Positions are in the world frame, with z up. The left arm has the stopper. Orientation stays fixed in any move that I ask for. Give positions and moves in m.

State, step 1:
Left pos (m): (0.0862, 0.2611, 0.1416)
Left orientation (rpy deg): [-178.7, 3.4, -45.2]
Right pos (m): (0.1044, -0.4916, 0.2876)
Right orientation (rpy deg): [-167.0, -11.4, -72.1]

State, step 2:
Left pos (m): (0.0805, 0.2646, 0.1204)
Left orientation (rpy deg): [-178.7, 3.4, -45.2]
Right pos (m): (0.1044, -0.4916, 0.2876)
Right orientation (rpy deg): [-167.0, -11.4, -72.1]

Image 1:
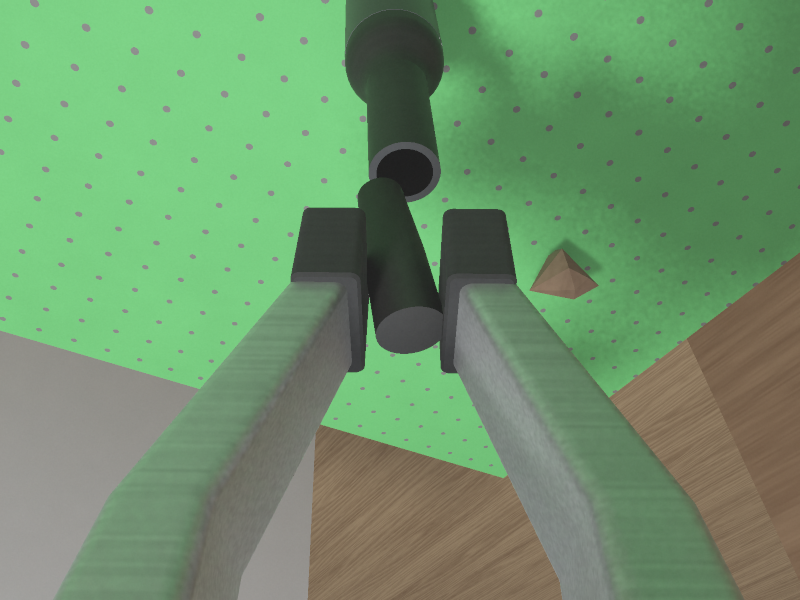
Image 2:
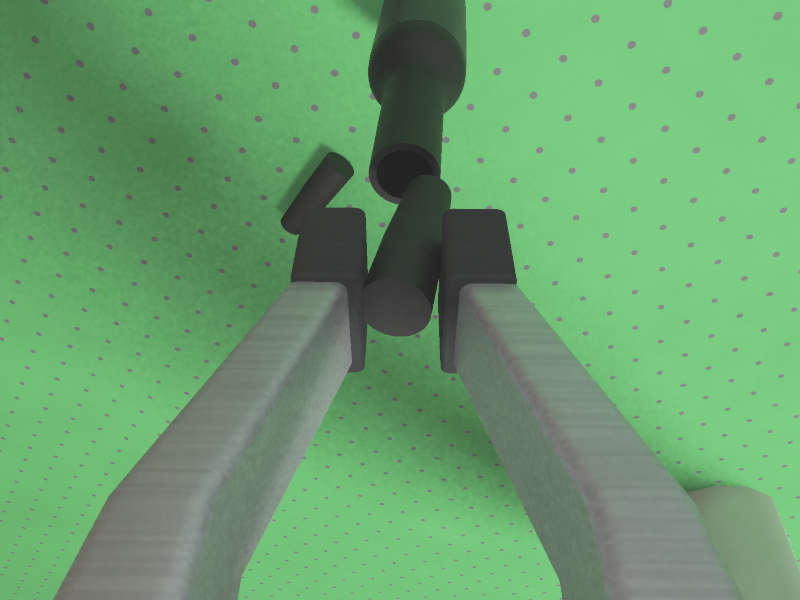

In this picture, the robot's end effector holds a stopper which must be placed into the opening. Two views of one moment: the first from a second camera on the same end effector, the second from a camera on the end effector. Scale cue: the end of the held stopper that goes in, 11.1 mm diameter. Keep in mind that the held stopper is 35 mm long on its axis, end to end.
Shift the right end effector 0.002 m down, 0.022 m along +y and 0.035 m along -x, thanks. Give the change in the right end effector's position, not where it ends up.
(-0.0350, 0.0220, -0.0020)

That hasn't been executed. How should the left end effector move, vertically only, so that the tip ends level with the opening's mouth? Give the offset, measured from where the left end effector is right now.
(0.0000, 0.0000, -0.0071)

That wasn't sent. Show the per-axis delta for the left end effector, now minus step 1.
(-0.0057, 0.0035, -0.0212)
